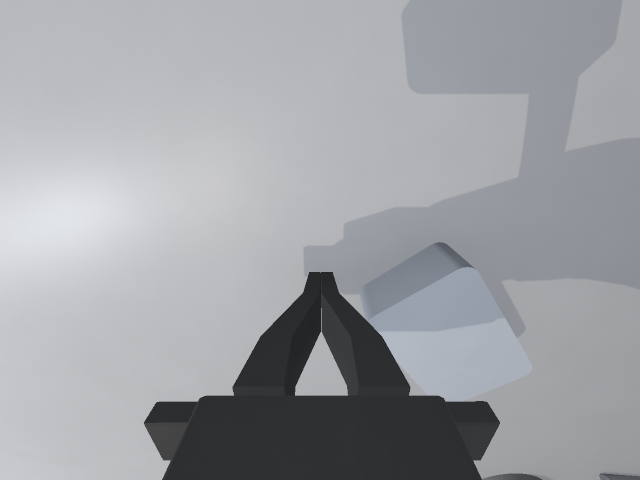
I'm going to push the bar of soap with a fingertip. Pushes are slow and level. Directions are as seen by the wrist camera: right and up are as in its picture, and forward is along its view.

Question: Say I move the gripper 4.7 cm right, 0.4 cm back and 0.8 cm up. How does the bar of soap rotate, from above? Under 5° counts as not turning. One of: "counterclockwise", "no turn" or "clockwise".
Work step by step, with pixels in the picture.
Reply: The push goes from (321, 290) to (412, 277).
In the picture, it goes mostly right.
The center of mass is at (442, 329).
The push's line passes above the center of mass.
Pushing right, above the center of mass, turns it clockwise.
Answer: clockwise
